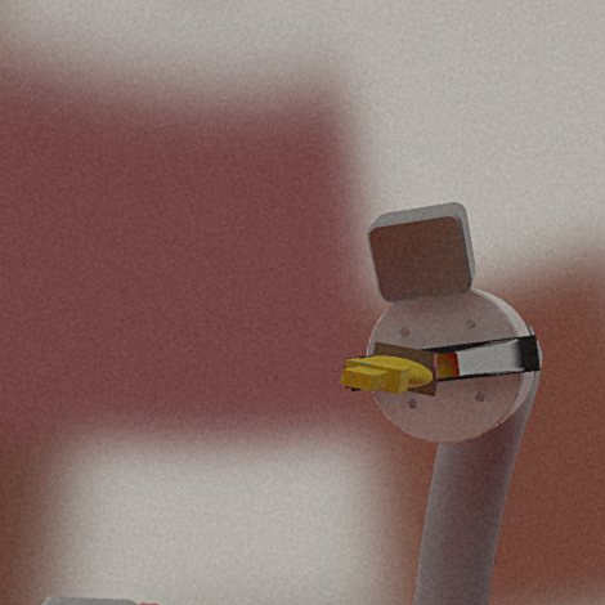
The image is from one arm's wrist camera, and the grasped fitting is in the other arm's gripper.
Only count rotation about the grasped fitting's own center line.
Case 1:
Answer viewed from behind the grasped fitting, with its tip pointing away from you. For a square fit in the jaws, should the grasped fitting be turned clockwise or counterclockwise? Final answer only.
clockwise
